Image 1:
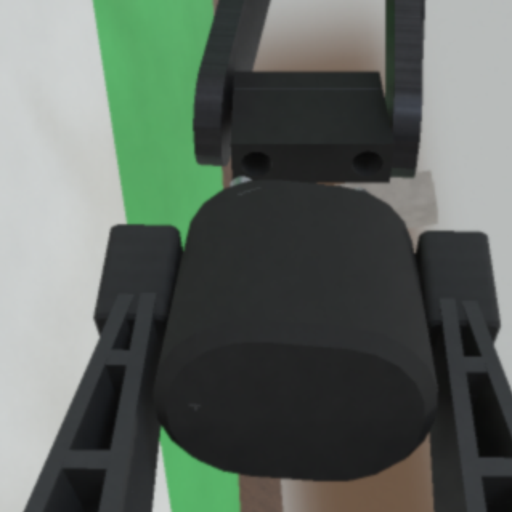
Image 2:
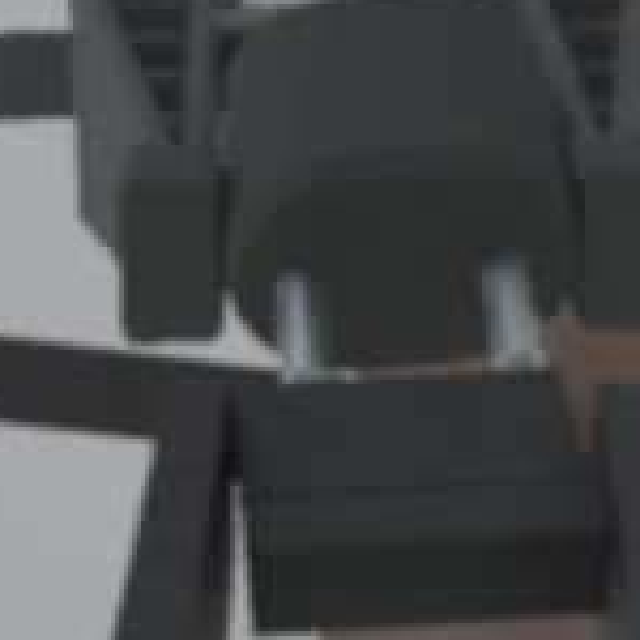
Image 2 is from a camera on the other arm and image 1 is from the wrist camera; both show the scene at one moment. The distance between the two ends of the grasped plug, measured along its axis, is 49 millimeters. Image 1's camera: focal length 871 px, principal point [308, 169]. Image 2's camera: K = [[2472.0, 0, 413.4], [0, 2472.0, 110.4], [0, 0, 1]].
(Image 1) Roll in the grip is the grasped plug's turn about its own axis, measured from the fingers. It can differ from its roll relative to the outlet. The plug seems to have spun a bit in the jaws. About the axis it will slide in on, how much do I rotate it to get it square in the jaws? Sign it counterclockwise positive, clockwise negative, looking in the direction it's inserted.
5°

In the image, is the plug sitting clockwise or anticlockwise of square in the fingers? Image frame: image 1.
clockwise

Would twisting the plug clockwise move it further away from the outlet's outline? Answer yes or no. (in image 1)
Yes

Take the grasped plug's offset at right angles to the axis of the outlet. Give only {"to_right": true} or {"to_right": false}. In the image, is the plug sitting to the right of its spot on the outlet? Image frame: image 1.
{"to_right": false}

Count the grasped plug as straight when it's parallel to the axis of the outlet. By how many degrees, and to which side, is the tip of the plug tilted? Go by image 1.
2° to the right

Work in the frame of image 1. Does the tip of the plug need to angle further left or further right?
Further left

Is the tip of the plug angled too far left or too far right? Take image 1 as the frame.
Too far right

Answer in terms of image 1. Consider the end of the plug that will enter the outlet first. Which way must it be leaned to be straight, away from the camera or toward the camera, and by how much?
Toward the camera, 7°

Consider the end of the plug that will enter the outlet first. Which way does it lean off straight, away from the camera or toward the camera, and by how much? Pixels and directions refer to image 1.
Away from the camera, 7°

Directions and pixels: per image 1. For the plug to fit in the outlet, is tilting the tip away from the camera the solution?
No
